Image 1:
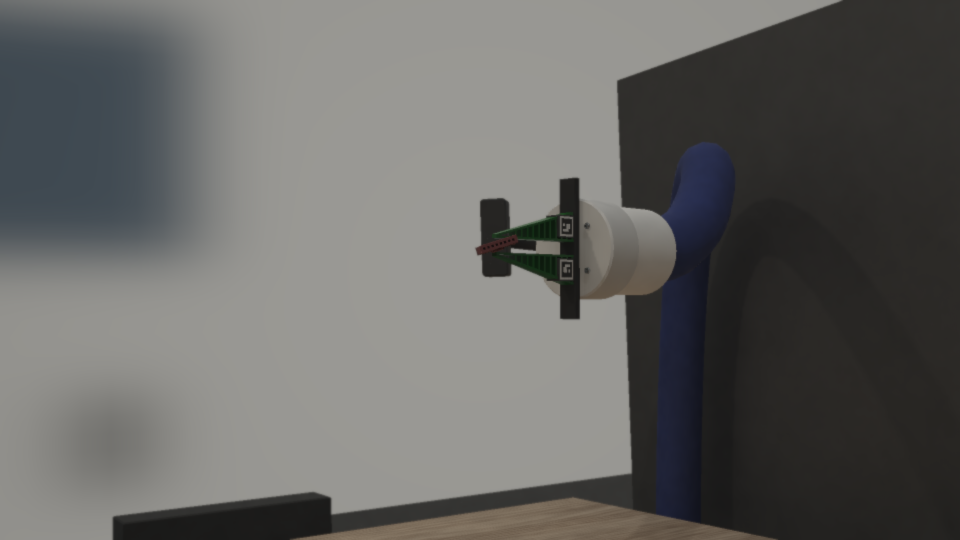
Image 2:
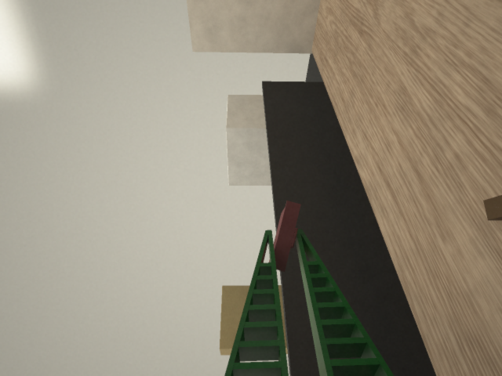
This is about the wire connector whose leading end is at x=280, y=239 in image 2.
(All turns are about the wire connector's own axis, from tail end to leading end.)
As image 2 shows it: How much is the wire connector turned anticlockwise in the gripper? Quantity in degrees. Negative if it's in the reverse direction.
-17
